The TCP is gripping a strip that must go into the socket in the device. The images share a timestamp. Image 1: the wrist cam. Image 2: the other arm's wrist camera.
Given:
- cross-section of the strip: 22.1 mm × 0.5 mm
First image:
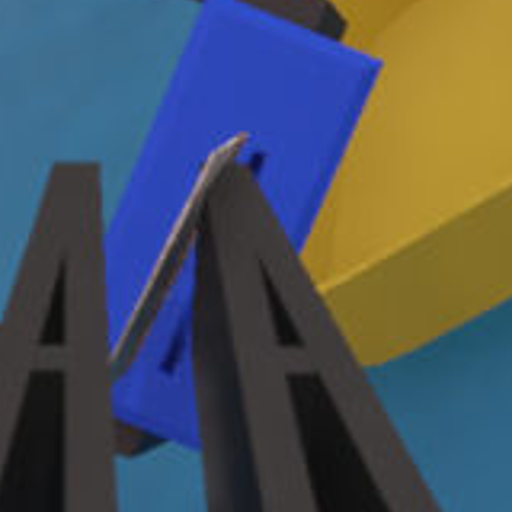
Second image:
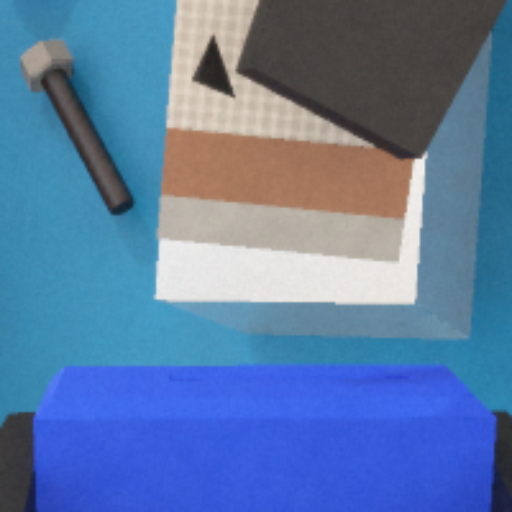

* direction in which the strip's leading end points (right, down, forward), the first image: [0.19, -0.13, 0.97]
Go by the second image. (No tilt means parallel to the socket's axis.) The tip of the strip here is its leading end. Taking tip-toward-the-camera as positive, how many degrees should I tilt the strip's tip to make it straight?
6 degrees
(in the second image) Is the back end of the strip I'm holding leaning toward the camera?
Yes.
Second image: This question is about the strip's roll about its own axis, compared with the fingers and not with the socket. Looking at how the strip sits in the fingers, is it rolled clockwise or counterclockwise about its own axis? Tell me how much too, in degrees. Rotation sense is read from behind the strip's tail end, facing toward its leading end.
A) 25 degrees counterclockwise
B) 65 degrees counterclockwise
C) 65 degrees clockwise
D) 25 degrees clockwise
D
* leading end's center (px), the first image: [190, 245]
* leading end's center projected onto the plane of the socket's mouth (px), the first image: [188, 234]
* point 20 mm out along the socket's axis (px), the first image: [220, 287]
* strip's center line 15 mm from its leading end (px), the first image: [167, 268]
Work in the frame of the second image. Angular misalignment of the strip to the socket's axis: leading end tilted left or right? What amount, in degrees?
6 degrees left
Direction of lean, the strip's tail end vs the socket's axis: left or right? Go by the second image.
right
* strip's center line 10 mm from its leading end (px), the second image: [290, 139]
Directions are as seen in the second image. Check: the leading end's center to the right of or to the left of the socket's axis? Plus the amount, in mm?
1.5 mm left
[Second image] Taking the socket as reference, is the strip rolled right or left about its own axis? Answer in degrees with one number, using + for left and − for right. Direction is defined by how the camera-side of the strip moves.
3
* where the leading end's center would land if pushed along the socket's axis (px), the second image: [275, 384]
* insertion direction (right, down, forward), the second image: [0.01, 0.96, 0.27]
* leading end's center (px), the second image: [277, 250]
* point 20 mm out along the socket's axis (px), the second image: [295, 164]
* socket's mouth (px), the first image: [212, 265]
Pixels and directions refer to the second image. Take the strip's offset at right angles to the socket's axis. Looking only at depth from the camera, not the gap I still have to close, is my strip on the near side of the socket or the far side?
It's on the near side.
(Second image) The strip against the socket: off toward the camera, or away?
toward the camera
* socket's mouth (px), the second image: [291, 377]
